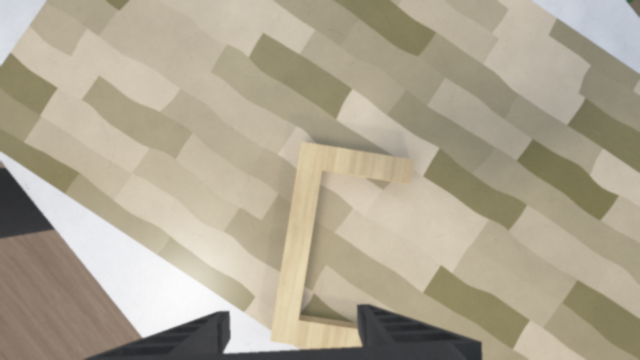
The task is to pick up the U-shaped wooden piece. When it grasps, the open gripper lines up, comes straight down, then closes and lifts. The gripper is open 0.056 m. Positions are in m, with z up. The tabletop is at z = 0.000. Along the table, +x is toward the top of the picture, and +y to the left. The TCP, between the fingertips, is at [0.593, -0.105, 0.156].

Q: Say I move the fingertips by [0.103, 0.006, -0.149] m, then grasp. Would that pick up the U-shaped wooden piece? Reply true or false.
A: false

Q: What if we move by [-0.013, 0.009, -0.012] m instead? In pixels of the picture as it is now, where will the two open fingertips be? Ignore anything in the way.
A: [217, 342] and [335, 336]

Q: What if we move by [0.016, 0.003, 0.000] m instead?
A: [223, 287] and [350, 281]
